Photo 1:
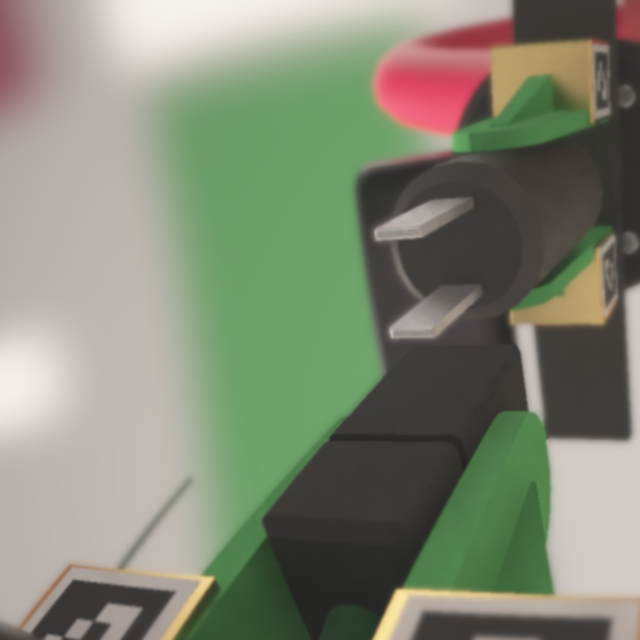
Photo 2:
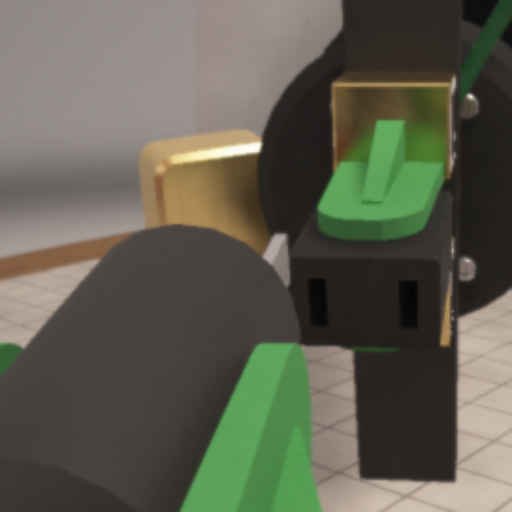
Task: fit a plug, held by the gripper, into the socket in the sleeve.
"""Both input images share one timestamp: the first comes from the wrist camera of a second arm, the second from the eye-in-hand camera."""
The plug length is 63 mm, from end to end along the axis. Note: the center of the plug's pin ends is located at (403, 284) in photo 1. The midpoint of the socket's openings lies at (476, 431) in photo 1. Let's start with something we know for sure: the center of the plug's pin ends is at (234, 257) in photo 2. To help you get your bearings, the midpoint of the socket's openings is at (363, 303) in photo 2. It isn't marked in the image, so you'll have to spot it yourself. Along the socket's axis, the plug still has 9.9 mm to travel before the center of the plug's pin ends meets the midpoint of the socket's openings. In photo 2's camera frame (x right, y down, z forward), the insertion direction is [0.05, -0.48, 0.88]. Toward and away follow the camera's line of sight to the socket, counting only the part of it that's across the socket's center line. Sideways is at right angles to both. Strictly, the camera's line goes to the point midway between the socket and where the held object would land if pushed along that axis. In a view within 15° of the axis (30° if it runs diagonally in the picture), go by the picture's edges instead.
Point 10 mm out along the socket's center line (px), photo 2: (352, 336)
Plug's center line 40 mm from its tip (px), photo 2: (132, 436)
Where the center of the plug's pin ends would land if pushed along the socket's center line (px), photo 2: (253, 230)
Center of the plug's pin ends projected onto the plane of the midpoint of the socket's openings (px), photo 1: (368, 314)

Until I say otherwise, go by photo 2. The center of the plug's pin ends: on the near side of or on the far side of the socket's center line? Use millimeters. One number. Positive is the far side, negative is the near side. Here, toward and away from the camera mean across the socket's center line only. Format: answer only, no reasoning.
-2

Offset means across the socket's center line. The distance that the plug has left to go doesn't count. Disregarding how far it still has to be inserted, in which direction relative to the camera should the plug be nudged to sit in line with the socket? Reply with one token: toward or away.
away

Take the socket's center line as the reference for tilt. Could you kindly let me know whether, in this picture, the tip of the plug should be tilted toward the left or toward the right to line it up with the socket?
The tip should be tilted toward the right.

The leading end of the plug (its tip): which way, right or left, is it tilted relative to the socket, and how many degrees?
Left, 2.5°

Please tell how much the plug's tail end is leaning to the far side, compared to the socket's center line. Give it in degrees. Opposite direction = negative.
0.0

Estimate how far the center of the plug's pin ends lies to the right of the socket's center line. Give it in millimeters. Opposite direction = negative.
-18

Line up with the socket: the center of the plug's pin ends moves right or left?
Right
